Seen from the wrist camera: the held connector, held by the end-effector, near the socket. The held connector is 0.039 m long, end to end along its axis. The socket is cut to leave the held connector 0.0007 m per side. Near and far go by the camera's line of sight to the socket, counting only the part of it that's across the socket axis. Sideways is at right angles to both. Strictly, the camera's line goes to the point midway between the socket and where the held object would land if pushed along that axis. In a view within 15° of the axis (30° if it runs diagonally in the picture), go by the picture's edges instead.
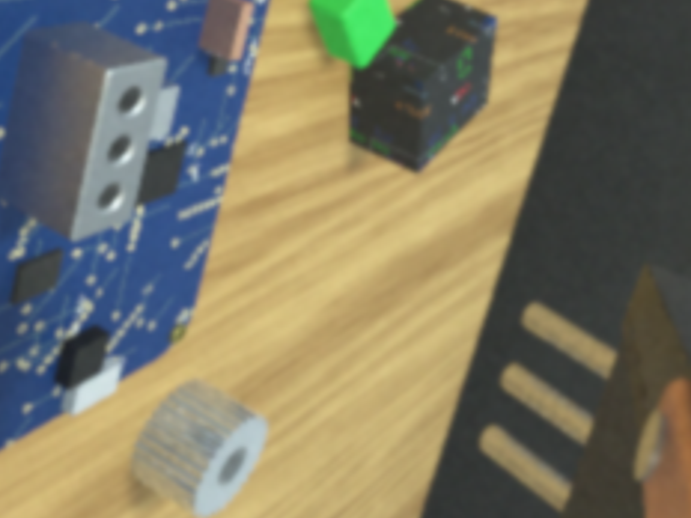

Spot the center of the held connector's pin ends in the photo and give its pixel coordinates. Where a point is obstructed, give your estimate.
(510, 375)
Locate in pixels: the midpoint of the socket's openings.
(121, 149)
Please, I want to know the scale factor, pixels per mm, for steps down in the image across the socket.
7.1
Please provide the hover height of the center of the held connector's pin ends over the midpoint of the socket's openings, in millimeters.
69.8 mm
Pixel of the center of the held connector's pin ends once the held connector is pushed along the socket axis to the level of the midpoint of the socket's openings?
(95, 156)
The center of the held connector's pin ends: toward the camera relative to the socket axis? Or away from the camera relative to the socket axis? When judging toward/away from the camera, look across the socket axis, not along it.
toward
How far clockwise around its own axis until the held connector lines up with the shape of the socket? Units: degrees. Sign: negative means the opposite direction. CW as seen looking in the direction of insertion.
-12
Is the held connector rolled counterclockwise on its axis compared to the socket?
no
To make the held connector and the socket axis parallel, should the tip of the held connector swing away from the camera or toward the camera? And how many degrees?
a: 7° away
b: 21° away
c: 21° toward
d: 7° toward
c
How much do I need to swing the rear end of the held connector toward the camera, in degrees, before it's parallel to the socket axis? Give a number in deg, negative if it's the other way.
-21
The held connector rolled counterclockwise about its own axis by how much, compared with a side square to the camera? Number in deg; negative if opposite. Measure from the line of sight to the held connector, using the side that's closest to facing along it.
+24
